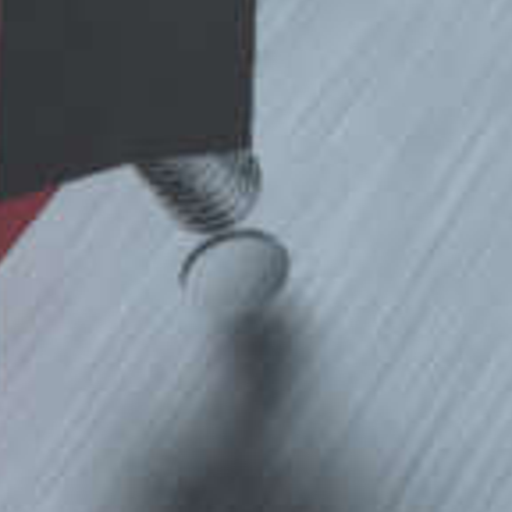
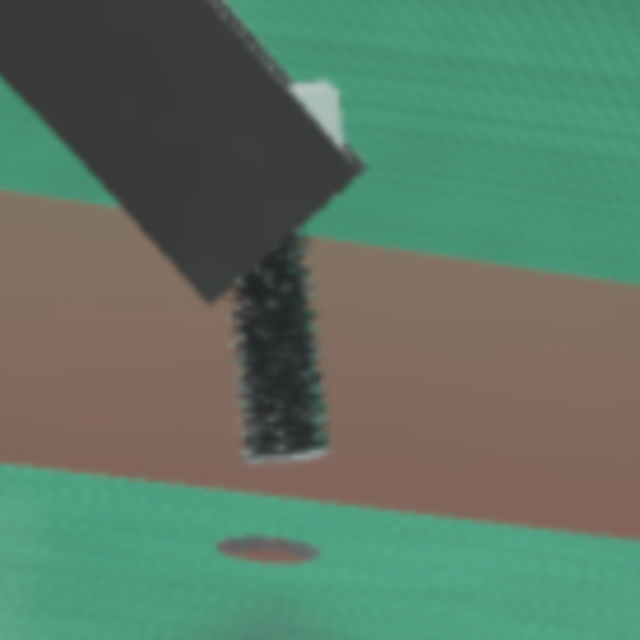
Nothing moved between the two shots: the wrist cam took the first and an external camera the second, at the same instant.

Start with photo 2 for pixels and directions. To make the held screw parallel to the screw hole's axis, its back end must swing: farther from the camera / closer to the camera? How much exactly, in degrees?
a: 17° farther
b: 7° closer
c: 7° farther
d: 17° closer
b
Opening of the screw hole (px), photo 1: (234, 271)
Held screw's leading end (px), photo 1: (216, 193)
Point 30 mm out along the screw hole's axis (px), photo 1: (159, 52)
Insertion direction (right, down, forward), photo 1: [0.26, 0.71, 0.66]
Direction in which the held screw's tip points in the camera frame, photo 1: [0.42, 0.59, 0.69]
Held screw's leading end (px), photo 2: (287, 456)
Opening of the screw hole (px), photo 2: (268, 549)
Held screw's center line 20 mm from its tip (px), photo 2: (268, 264)
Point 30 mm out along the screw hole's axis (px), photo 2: (288, 267)
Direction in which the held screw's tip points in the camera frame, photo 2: [0.10, 0.99, 0.14]
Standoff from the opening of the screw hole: 10.1 mm
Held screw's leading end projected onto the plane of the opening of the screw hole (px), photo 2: (280, 550)
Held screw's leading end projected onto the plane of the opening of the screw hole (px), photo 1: (239, 261)
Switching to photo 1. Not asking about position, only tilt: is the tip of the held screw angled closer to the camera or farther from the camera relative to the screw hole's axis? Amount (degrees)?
Farther, 4°
